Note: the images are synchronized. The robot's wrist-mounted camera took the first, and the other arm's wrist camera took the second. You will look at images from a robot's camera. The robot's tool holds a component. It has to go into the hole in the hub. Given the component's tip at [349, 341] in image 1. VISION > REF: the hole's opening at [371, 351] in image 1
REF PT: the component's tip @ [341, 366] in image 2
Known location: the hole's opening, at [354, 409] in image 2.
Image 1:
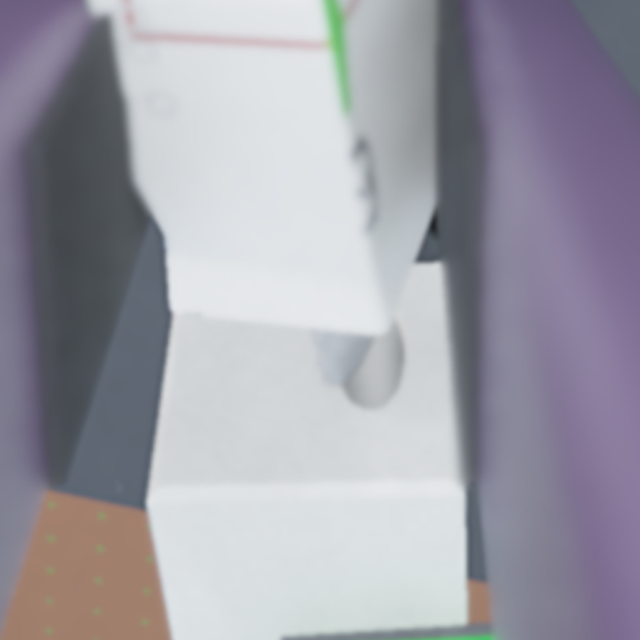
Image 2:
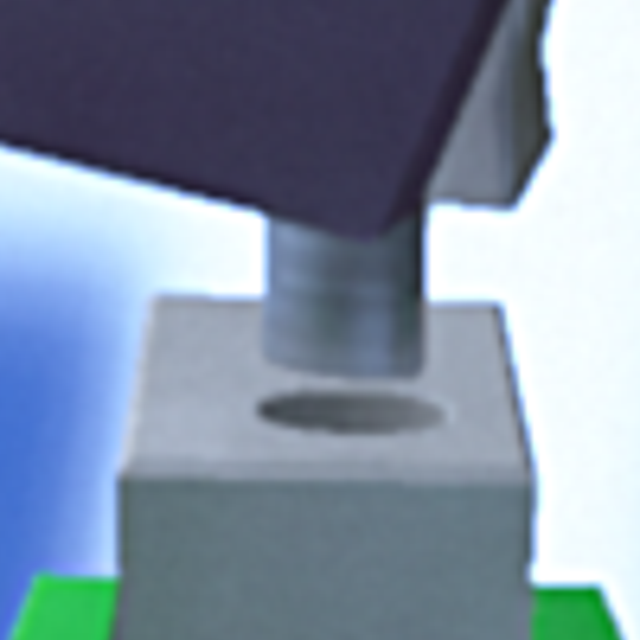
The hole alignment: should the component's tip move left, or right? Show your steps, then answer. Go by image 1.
Leading end at [349, 341], hole at [371, 351]
Gap along the axis ≈ 2.0 mm
Pushed straight in, it lands at [351, 359]
Its miss has a component of 20.8 px left
Scale that way ≈ 13.17 px/mm
Offset = 20.8 / 13.17 = 1.6 mm
So: right

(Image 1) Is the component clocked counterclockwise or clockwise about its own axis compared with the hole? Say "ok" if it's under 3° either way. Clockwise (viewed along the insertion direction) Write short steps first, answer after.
Across its leading end, its midline runs from [327, 339] to [372, 344]
Matched to the hole, that would run from [326, 343] to [373, 339]
So it's rolled about 15° clockwise
So: clockwise

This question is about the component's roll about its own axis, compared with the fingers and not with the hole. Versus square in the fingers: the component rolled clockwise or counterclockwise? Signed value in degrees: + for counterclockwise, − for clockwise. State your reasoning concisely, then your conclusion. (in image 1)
Across its leading end, its midline runs from [327, 339] to [372, 344]
Square in the fingers, that would run from [326, 343] to [373, 339]
So it's rolled about 16° clockwise
So: -16

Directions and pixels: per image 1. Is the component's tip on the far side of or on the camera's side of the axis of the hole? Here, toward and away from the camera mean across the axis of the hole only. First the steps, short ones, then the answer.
Image 1: leading end at [349, 341], hole at [371, 351]
Image 2: leading end at [341, 366], hole at [354, 409]
Let g be the gap along the axis, d the offset away from image 1's camera, and s the offset to the right in image 1
s ≈ -1.6 mm
In image 1 it looks 0.9 mm out along the axis: 0.69 g + 0.72 d + 0.01 s = 0.9
In image 2 it looks -0.8 mm across the axis (right is positive): 0.99 d + 0.1 s = -0.8
Solving: g = 2.0 mm, d = -0.6 mm
So: camera's side

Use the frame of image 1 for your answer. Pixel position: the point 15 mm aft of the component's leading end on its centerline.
[318, 191]

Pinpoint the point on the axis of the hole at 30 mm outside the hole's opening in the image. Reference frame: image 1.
[351, 33]

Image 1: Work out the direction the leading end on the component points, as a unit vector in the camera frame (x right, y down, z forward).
[0.13, 0.80, 0.58]

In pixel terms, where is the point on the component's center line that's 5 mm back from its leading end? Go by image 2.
[343, 286]

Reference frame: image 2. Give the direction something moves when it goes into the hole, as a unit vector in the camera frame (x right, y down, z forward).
[-0.03, 0.95, 0.32]

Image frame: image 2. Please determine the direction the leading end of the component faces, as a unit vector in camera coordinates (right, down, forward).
[-0.03, 0.97, 0.23]

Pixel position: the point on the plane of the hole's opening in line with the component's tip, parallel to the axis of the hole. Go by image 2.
[340, 396]
